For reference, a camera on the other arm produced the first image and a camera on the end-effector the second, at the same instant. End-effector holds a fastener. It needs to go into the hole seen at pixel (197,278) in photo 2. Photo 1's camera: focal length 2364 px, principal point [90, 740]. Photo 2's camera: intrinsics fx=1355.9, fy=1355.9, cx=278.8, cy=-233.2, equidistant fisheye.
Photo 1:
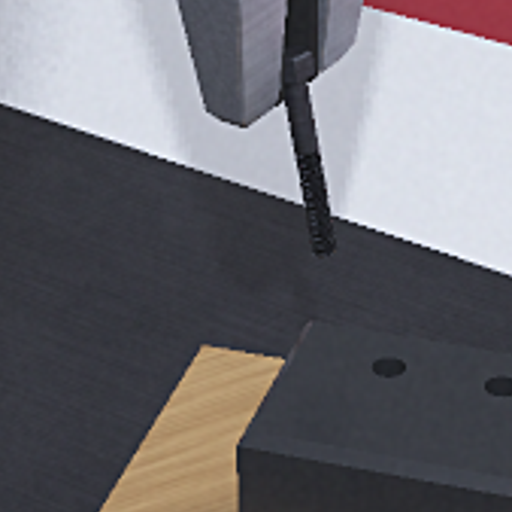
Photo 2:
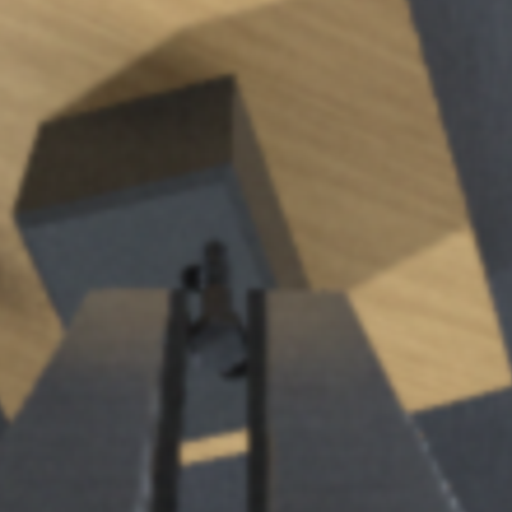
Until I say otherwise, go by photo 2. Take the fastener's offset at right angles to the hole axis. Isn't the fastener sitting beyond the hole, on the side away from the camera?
No
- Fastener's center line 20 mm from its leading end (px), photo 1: [294, 85]
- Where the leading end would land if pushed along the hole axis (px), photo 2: [216, 198]
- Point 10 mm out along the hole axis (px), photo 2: [193, 331]
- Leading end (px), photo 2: [214, 253]
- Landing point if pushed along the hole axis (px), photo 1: [325, 329]
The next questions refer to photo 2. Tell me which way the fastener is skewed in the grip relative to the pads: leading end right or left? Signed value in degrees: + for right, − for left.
-2
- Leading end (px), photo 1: [325, 251]
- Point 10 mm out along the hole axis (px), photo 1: [390, 294]
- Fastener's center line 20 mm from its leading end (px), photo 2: [217, 329]
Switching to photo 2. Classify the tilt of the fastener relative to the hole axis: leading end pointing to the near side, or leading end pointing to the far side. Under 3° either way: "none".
Far side
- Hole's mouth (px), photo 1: [389, 367]
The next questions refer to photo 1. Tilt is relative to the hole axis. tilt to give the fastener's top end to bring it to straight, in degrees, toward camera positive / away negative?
+10°
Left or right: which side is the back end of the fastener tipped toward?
Left
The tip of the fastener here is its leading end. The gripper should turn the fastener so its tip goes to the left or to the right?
So the tip goes to the left.
